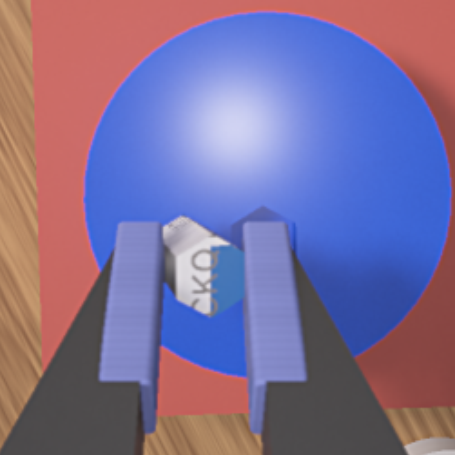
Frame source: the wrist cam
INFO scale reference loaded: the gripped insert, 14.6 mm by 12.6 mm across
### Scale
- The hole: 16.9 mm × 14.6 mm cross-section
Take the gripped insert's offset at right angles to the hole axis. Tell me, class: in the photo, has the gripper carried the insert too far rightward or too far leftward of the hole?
It has carried it too far leftward.
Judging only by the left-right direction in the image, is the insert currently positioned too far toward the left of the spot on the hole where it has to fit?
Yes
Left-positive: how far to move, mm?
-17.9 mm
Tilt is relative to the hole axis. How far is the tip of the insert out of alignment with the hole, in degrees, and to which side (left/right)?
12.0 degrees, left
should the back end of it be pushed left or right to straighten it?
left
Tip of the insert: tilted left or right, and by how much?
Left by 12.0°
